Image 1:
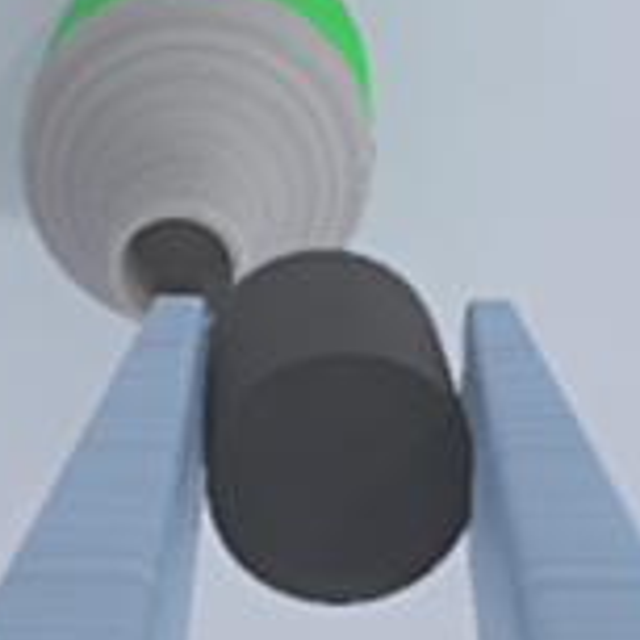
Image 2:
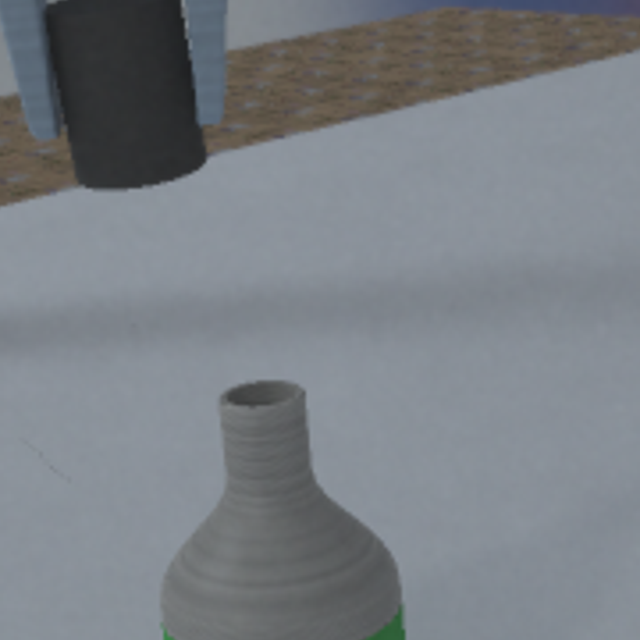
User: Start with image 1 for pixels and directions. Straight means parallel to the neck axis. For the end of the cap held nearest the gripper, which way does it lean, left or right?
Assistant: right
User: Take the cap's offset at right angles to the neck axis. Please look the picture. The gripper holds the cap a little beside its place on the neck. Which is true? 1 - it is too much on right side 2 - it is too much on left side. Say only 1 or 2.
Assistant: 1
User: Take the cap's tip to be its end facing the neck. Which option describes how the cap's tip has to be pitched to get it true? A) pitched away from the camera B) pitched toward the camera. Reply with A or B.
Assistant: B
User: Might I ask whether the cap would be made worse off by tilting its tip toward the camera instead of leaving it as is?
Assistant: No
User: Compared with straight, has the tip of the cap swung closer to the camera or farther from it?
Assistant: farther
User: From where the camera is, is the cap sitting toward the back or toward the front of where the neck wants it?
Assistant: front
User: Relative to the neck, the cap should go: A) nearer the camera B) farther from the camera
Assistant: B
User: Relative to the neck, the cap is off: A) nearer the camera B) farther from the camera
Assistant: A
